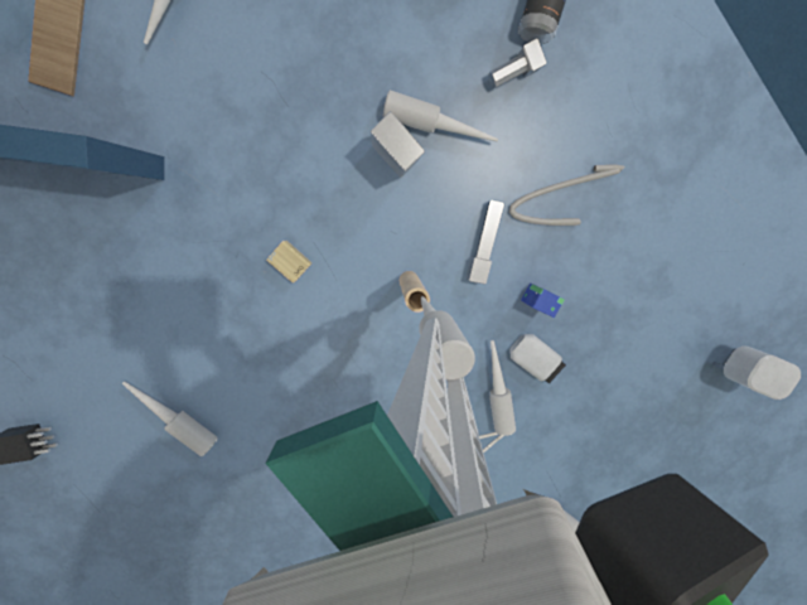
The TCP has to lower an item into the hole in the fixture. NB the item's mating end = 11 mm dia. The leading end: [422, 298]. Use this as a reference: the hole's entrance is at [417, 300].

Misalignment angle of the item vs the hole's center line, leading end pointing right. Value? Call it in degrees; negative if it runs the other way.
-2
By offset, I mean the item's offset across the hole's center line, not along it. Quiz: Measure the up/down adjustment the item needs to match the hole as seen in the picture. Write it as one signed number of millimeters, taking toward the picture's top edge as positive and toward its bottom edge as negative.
-1.6 mm
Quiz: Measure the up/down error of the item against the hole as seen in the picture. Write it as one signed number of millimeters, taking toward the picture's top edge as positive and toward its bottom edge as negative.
+1.6 mm
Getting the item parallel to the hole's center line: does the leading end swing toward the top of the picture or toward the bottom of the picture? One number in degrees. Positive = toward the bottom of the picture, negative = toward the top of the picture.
5
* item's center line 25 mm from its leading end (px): [428, 311]
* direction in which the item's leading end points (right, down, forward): [-0.11, -0.31, 0.94]
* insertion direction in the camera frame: [-0.07, -0.23, 0.97]
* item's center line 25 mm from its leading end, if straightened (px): [427, 307]
